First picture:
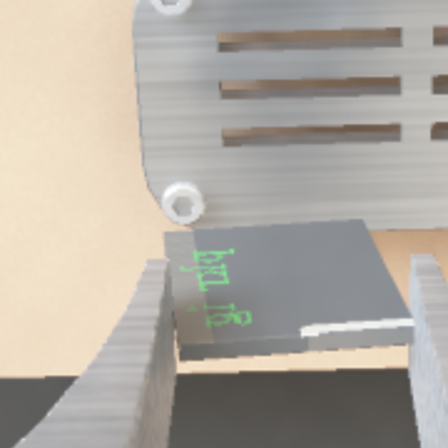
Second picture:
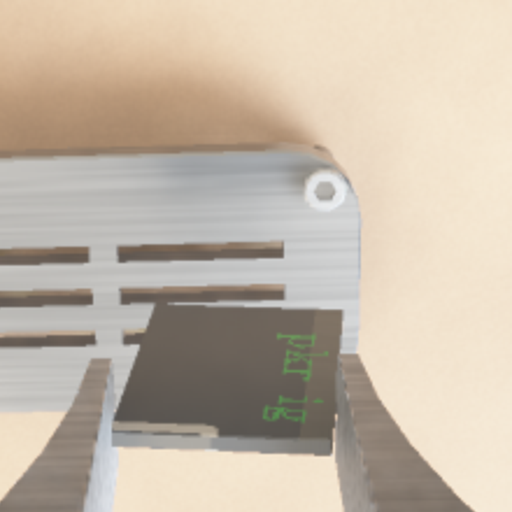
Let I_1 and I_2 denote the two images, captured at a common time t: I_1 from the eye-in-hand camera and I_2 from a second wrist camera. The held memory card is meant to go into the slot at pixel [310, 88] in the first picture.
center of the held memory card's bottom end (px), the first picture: x=263, y=232
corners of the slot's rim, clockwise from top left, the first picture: x=219, y=81, x=402, y=76, x=402, y=95, x=220, y=100
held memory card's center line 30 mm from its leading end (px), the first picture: x=296, y=336
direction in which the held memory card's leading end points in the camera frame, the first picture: [-0.12, -0.41, 0.90]
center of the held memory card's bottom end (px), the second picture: x=248, y=313
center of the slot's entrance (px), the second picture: x=202, y=294
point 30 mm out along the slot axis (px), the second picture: x=200, y=381
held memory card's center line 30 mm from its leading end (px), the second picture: x=222, y=434
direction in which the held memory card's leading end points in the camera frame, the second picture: [0.11, -0.51, 0.85]
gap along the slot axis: 28 mm
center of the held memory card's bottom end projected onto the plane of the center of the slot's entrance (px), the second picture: x=244, y=238
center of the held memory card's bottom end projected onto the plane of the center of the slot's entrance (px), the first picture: x=265, y=149

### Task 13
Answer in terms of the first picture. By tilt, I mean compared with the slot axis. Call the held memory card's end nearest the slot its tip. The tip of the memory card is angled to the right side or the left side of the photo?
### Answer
It is angled to the left side.

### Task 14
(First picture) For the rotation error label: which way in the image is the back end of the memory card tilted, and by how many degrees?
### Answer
Right, 6.9°

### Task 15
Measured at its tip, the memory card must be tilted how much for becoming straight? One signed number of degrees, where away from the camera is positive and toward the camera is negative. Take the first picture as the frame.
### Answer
-3.0°

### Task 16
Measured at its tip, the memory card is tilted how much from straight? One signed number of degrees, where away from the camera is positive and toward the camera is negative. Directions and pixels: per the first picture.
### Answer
+3.0°

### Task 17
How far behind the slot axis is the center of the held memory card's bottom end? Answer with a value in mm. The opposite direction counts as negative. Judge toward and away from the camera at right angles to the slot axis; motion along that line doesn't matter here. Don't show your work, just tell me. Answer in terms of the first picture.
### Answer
9

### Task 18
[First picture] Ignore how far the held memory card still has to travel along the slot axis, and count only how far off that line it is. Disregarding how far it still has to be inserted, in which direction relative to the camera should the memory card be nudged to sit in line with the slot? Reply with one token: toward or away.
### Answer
toward

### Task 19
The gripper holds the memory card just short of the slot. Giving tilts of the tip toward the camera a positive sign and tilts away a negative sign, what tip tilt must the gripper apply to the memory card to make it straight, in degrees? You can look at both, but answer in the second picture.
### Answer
-3.0°

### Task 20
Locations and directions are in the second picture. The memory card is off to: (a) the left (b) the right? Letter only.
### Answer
b
